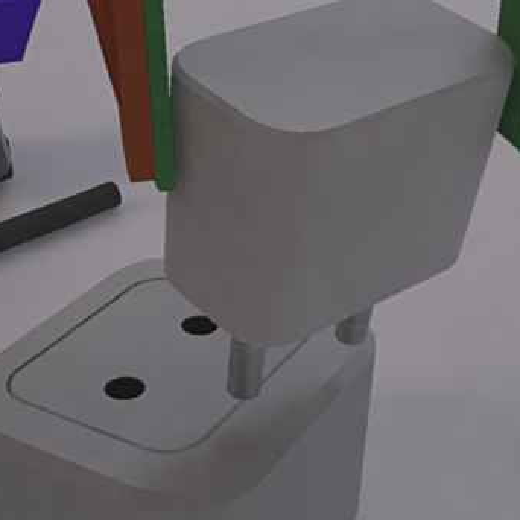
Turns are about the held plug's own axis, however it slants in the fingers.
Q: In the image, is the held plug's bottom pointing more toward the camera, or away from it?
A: away

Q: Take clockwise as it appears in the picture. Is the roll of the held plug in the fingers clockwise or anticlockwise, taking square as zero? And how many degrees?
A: 28° anticlockwise

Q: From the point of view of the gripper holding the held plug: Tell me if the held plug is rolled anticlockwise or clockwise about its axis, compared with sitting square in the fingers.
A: anticlockwise

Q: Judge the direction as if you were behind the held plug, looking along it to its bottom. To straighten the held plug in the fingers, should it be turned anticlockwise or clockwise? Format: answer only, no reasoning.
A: clockwise

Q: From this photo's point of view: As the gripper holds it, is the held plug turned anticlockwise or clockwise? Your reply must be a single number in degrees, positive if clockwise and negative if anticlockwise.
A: -28
